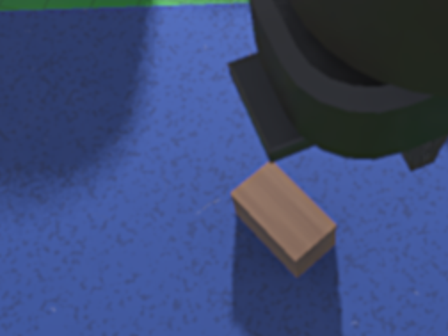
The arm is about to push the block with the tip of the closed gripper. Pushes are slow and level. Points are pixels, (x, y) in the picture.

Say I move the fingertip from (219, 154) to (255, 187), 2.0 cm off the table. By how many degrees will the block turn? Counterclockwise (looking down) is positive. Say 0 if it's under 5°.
0
